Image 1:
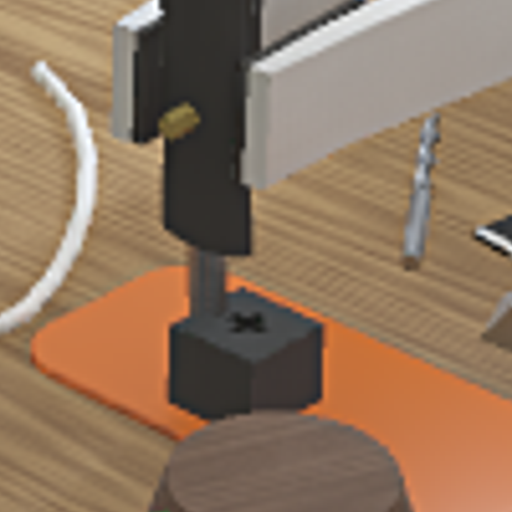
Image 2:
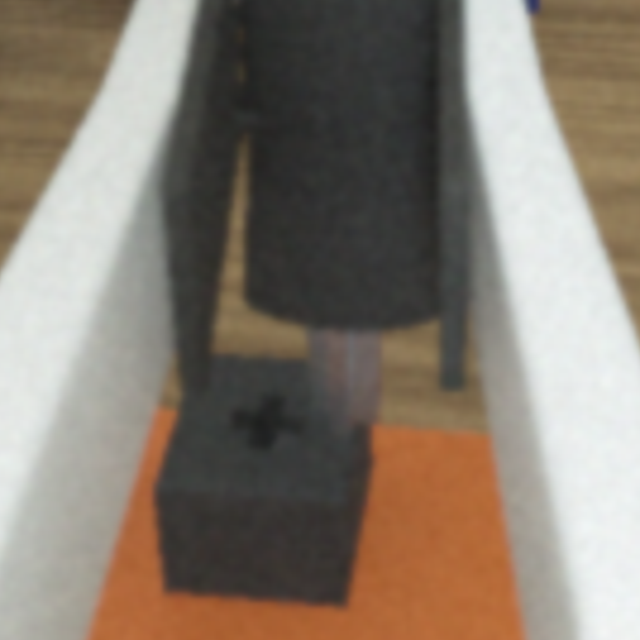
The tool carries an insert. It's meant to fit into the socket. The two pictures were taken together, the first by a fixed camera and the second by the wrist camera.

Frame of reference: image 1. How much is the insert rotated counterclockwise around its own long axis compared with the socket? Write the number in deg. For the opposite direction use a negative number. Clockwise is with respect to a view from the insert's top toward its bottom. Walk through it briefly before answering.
Across its bottom, its midline runs from [192, 300] to [222, 315]
Matched to the socket, that would run from [192, 300] to [223, 315]
So it's rolled about 1° clockwise
=> -1
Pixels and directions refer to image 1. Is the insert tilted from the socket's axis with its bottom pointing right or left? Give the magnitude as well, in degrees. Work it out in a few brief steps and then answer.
Bottom at [207, 308]
50 mm back along its center line: [205, 57]
If it were straight, that would be at [215, 52]
The difference has a component of 9.7 px left
At about 5.89 px/mm, that's 9.7 / 5.89 = 1.6 mm
Its top leans asin(1.6 / 50) = 2° that way, so its bottom points right
=> right, 2 degrees
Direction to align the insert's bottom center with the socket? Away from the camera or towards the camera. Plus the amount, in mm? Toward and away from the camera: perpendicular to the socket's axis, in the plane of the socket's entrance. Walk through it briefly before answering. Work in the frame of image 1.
Image 1: bottom at [207, 308], socket at [247, 323]
Image 2: bottom at [345, 415], socket at [266, 421]
Let g be the gap along the axis, d the offset away from image 1's camera, and s the offset to the right in image 1
s ≈ -7.0 mm
In image 1 it looks 2.4 mm out along the axis: 0.87 g + 0.5 d = 2.4
In image 2 it looks -0.2 mm out along the axis: 0.7 g - 0.64 d - 0.32 s = -0.2
Solving: g = 0.3 mm, d = 4.2 mm
=> towards, 4.2 mm
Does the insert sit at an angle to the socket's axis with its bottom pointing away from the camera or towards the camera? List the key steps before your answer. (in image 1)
Bottom at [207, 308]
50 mm back along its center line: [205, 57]
If it were straight, that would be at [215, 52]
The difference has a component of 5.1 px towards the camera
At about 2.56 px/mm, that's 5.1 / 2.56 = 2.0 mm
Its top leans asin(2.0 / 50) = 2° that way, so its bottom points away from the camera
=> away
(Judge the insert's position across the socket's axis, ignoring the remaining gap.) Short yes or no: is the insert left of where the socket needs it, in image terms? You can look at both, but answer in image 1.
Yes
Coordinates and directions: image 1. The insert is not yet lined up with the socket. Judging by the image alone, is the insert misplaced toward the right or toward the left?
Toward the left
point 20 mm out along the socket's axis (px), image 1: [250, 222]
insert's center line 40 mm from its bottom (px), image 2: [340, 90]
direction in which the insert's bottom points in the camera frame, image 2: [-0.03, 0.89, 0.46]
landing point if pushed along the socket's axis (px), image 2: [345, 417]
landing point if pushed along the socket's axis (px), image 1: [207, 309]
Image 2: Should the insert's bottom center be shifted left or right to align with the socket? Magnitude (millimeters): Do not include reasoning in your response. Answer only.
left, 8.2 mm
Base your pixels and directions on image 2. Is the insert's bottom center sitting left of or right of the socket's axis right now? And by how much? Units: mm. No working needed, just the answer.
right, 8.2 mm
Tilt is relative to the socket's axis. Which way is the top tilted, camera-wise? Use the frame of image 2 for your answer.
Away from the camera.
